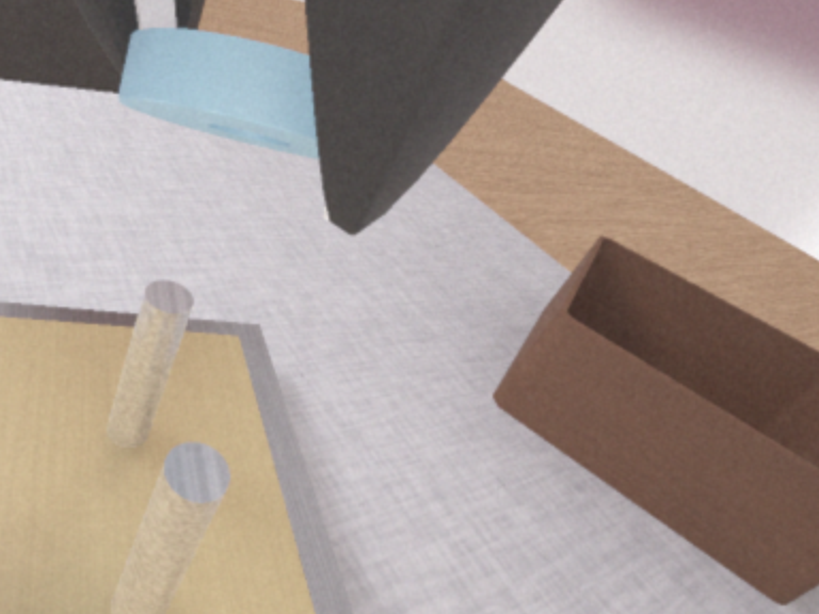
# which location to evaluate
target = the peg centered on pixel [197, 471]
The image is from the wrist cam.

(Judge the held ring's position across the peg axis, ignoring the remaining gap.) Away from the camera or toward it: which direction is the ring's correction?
Toward the camera.

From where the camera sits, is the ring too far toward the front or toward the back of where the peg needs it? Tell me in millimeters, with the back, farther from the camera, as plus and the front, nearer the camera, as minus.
+26.6 mm

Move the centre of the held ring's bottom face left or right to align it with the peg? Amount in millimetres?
Right, 12.5 mm

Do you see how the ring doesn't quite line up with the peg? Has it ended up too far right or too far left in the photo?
It's ended up too far left.

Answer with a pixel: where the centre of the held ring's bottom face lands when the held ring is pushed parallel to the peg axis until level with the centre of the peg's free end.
[175, 352]

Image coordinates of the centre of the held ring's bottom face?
[248, 135]

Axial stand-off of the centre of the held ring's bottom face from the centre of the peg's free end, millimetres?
53.5 mm

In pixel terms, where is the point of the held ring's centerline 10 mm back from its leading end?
[262, 77]

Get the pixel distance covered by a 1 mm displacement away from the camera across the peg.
4.7

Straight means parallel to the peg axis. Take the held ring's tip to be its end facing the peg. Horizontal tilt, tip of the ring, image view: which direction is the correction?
Left

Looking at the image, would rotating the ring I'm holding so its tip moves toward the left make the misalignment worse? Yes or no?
No

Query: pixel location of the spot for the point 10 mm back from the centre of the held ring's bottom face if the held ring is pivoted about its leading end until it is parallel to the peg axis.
[267, 80]

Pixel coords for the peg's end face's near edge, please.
[188, 500]

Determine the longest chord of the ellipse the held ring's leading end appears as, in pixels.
268 px

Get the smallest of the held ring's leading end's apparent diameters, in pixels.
22 px

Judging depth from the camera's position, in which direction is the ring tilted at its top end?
Away from the camera's position

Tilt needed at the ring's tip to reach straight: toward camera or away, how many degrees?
Away, 25.7°
